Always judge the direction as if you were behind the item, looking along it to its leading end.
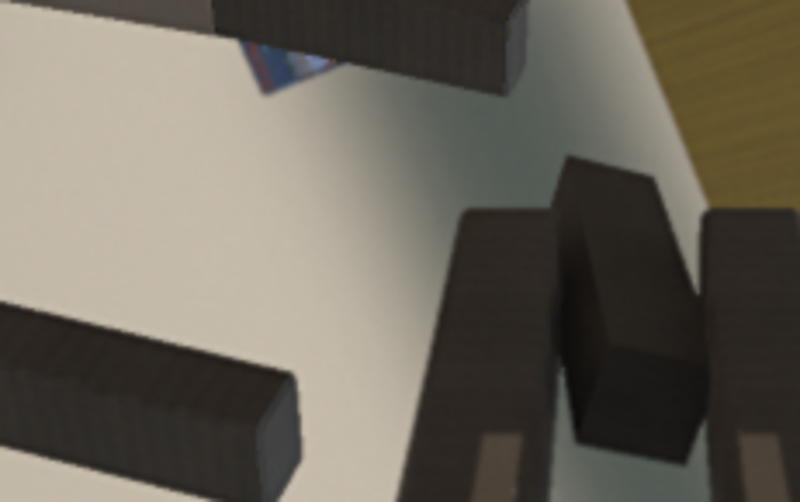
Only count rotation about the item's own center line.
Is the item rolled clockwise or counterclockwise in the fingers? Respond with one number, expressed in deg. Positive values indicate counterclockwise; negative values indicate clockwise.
-17
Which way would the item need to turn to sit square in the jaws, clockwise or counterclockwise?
counterclockwise
